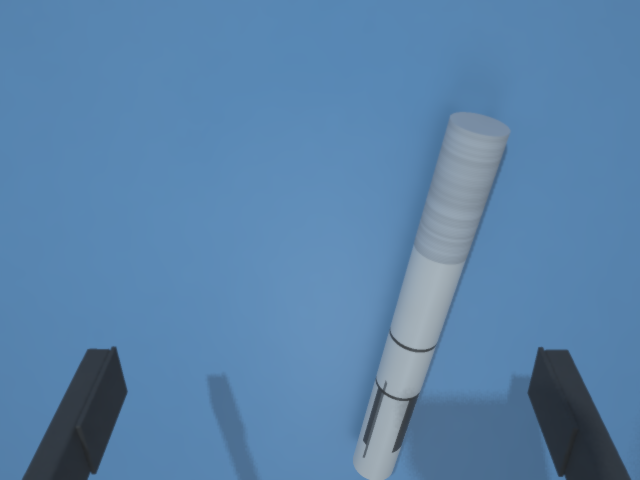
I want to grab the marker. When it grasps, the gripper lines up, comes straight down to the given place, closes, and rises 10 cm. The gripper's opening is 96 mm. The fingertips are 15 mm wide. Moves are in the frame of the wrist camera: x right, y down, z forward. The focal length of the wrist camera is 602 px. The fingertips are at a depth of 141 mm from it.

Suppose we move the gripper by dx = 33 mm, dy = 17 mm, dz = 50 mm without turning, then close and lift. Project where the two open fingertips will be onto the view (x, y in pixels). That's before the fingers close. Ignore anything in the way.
(276, 389) and (580, 390)

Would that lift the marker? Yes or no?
No
